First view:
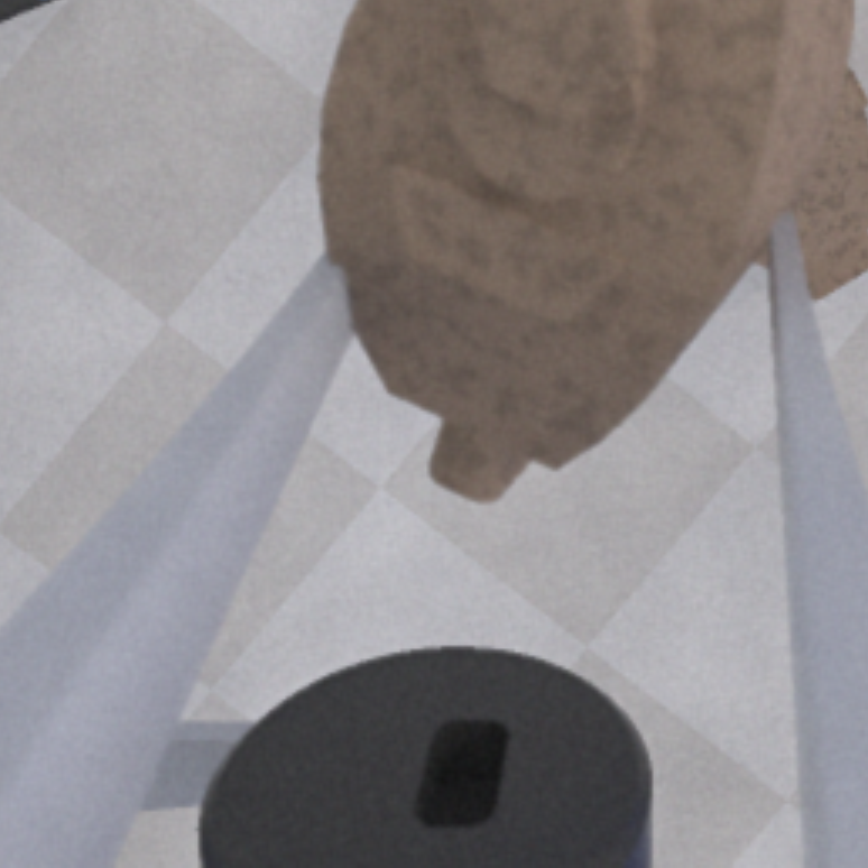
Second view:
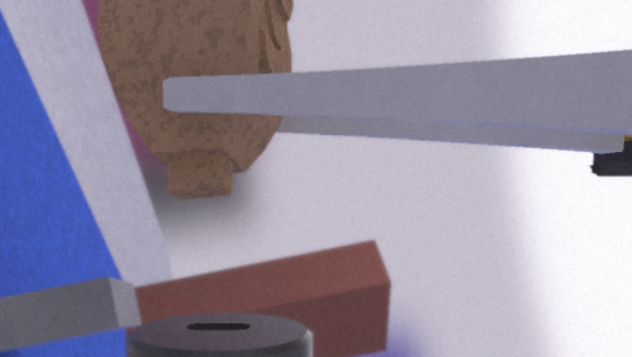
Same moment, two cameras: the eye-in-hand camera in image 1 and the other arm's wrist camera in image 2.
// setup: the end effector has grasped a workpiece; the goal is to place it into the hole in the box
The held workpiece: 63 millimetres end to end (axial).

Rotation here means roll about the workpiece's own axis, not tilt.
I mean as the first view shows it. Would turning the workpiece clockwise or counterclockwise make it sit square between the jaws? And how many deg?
15.8° counterclockwise
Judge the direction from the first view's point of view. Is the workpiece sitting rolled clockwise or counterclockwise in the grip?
clockwise
